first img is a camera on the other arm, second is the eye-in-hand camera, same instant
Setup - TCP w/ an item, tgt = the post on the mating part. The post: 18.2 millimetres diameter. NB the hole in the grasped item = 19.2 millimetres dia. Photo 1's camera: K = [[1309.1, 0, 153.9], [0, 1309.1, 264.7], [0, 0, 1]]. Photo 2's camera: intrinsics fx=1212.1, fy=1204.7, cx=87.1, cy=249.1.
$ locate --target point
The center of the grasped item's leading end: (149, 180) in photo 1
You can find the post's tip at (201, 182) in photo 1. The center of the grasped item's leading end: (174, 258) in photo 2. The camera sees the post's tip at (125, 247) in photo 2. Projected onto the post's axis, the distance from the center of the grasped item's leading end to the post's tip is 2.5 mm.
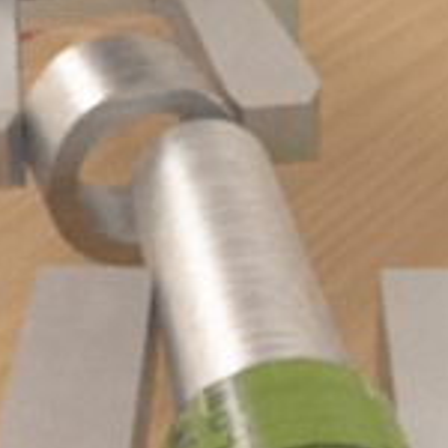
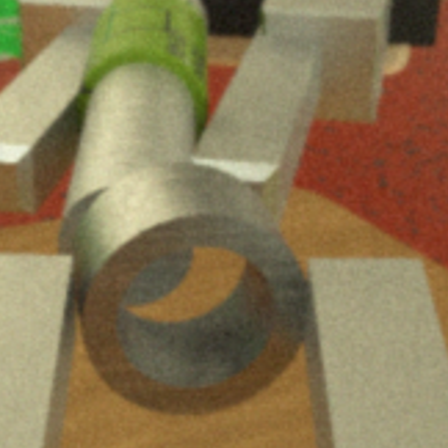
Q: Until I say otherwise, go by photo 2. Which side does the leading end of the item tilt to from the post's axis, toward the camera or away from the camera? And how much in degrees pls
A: Away, 1°
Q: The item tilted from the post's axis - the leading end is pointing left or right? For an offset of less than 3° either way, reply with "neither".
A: Left
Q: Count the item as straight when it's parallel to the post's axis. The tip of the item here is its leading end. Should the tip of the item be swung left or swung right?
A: It should be swung right.
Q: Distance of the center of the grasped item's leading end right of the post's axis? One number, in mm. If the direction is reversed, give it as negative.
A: 7
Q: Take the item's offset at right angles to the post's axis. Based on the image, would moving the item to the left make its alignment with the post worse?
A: No
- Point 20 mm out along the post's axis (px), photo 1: (181, 114)
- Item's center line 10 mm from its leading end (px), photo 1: (128, 146)
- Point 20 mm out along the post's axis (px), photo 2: (116, 321)
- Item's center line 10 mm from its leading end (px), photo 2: (187, 293)
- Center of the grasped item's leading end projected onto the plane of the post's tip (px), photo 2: (174, 249)
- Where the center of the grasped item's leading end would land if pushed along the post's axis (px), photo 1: (151, 189)
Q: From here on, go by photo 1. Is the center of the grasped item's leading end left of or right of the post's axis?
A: Left
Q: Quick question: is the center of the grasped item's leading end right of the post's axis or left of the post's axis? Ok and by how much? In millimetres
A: Left, 6 mm
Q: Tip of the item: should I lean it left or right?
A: Left.
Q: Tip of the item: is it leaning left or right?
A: Right.
